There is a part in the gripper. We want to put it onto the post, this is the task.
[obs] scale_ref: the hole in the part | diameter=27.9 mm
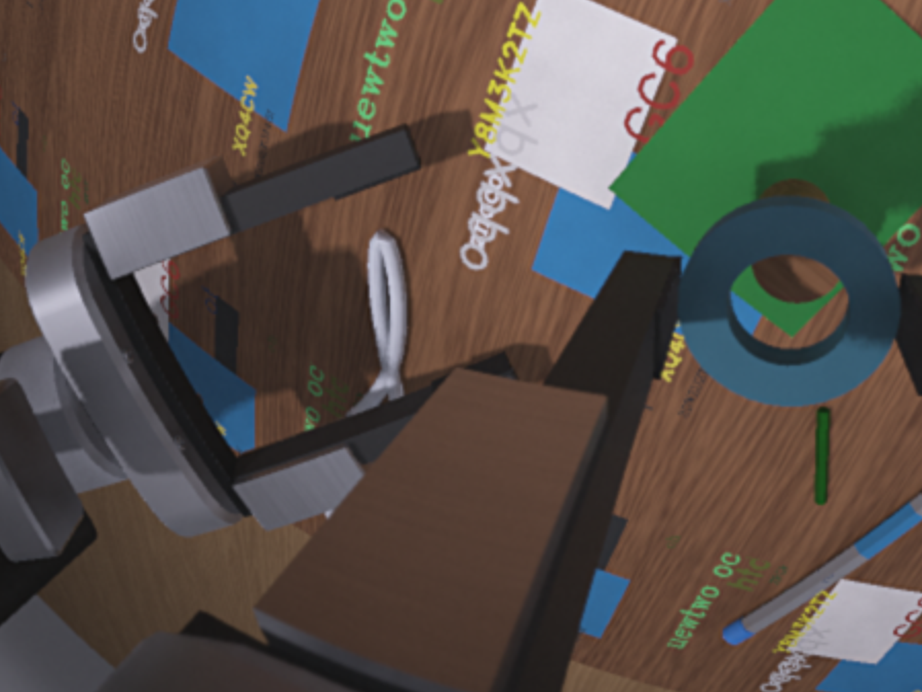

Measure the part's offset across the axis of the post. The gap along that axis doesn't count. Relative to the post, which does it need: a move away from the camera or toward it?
away
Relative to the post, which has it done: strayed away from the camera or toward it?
toward
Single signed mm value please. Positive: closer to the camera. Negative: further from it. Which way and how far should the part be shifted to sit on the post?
-1.8
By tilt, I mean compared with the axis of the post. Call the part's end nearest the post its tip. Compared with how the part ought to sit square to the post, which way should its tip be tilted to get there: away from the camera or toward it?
Toward it
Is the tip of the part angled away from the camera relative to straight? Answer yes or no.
yes
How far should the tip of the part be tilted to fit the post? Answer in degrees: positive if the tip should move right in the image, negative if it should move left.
-3°
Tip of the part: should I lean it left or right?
Left.
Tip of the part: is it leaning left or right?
Right.
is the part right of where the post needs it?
no
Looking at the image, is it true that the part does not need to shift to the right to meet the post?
No
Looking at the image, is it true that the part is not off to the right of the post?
Yes
